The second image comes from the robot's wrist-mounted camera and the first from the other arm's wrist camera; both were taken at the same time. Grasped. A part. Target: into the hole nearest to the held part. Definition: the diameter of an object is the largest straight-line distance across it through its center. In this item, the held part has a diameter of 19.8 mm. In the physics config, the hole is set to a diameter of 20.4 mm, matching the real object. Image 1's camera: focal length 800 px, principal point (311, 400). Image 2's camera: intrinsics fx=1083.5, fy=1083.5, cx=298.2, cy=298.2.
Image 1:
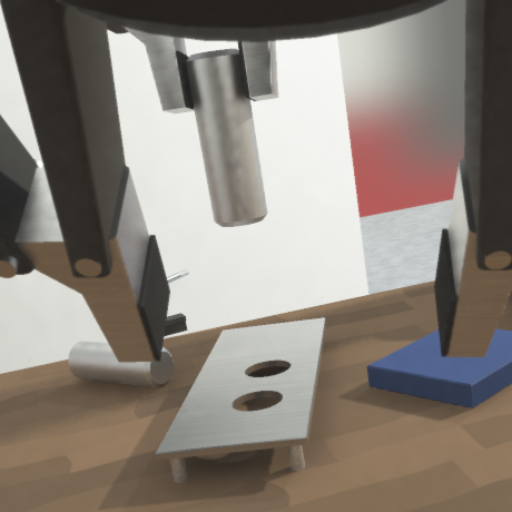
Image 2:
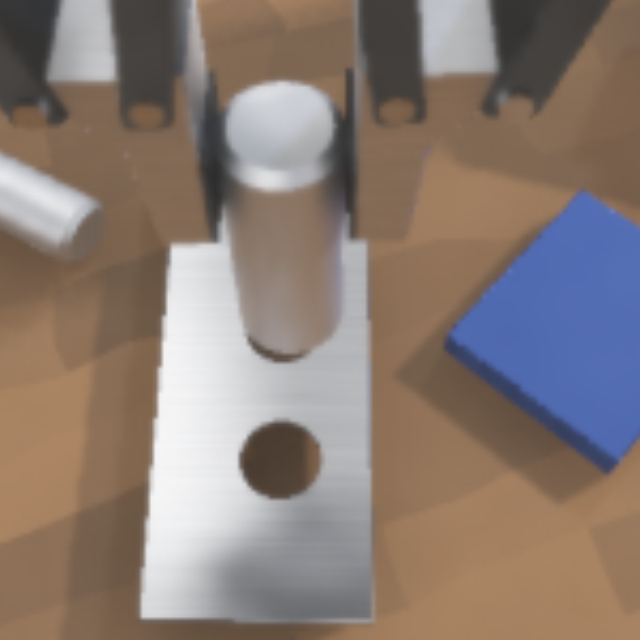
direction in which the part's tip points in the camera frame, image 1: [0.13, 0.92, 0.37]
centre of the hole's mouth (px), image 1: (257, 400)
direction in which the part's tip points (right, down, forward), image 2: [0.02, 0.48, 0.88]
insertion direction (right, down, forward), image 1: [0.14, 0.92, 0.37]
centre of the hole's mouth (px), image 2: (280, 459)
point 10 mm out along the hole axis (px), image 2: (278, 445)

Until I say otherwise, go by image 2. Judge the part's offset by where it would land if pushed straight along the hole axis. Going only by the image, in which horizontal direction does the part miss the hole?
Rightward

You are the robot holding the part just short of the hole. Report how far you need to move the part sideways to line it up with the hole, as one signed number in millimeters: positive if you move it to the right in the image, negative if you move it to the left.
-6.0 mm
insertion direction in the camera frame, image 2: [0.03, 0.47, 0.88]
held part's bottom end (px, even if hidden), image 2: (291, 311)
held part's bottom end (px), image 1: (241, 222)
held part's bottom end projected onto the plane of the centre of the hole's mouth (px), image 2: (302, 438)

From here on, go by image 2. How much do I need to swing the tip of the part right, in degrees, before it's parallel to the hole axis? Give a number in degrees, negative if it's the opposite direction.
1
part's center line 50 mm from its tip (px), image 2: (281, 157)
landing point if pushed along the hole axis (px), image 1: (272, 393)
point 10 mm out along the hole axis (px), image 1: (252, 376)

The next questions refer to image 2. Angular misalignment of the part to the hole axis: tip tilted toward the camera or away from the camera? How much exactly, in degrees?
0°

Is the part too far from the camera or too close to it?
Too far from the camera, by 4.8 mm.

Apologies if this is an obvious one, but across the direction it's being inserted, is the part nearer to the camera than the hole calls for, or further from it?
further
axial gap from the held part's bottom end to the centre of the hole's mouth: 68.0 mm
